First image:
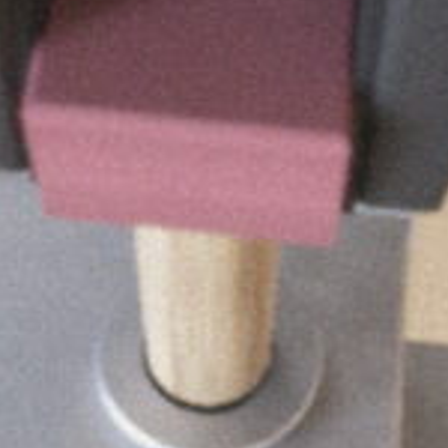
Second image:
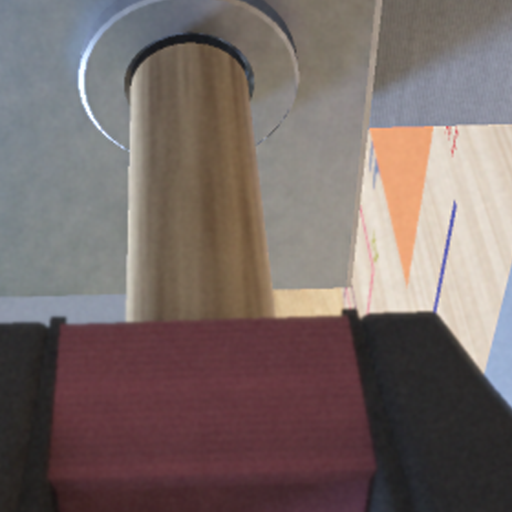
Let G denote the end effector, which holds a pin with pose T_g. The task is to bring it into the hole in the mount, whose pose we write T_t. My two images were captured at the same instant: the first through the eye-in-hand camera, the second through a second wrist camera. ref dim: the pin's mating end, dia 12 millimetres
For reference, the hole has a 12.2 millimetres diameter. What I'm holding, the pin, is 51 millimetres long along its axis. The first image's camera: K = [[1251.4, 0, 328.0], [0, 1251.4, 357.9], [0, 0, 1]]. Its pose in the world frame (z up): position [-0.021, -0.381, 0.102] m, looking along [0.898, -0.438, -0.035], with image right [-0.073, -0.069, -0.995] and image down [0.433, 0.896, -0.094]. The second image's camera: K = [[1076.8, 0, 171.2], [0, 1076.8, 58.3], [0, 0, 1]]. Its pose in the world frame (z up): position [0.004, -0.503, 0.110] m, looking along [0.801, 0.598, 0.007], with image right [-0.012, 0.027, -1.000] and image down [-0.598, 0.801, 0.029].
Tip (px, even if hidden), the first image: (209, 351)
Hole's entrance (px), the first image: (209, 352)
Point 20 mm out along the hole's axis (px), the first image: (206, 249)
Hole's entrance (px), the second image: (189, 85)
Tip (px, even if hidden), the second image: (189, 86)
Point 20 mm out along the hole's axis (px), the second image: (194, 226)
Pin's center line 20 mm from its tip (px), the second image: (196, 227)
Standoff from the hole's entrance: 0.2 mm
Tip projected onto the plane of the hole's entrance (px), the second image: (189, 85)
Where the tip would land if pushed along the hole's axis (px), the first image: (209, 352)

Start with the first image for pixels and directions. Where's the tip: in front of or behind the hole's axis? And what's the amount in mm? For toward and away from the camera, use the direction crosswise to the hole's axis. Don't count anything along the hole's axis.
0.0 mm

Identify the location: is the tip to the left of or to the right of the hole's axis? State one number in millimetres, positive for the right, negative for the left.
0.0

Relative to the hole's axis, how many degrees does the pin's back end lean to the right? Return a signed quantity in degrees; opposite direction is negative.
+0.4
